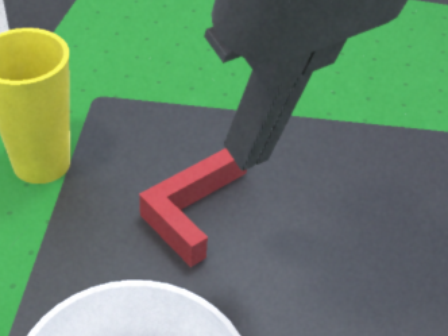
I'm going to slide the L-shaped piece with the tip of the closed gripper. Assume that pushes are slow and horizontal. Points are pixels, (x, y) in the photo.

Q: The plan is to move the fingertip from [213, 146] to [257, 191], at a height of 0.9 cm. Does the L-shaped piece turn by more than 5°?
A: Yes
